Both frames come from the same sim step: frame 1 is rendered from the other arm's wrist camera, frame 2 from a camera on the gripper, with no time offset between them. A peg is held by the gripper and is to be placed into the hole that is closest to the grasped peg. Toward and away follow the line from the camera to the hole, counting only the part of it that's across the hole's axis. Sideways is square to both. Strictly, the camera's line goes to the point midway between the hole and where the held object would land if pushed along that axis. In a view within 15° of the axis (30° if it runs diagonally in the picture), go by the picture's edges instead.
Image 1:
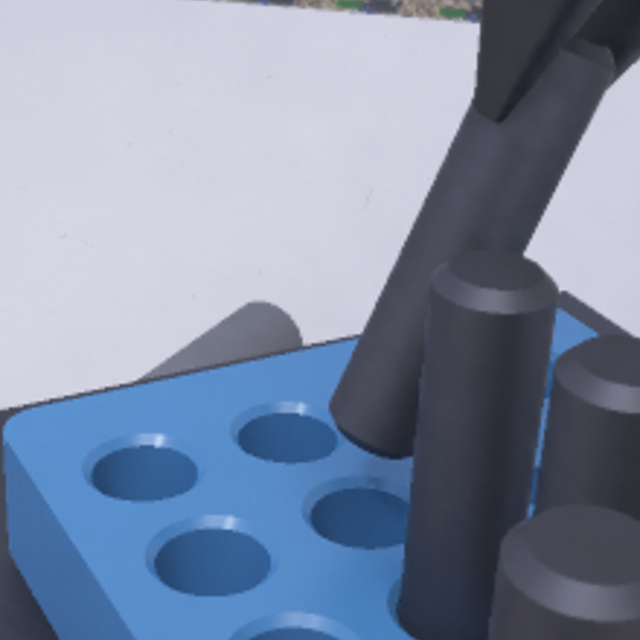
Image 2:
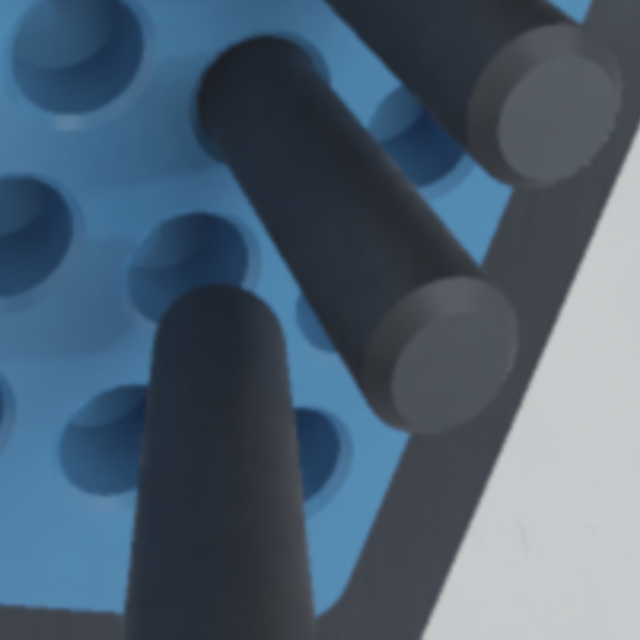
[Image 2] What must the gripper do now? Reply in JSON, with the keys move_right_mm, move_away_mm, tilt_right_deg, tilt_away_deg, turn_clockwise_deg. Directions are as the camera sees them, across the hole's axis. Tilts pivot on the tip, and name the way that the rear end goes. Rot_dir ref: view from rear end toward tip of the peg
{"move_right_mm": 0.3, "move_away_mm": 0.1, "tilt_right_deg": 12, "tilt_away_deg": 18, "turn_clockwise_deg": 0}
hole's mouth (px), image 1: (365, 510)
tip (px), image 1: (372, 437)
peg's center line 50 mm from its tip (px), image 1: (522, 128)
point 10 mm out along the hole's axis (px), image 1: (369, 454)
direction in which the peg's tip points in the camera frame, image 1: [-0.41, 0.87, 0.28]
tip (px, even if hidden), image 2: (219, 342)
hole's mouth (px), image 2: (191, 276)
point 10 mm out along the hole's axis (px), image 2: (215, 326)
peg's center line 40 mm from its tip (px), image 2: (219, 569)
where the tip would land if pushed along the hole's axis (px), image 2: (189, 276)
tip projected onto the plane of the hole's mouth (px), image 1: (366, 510)
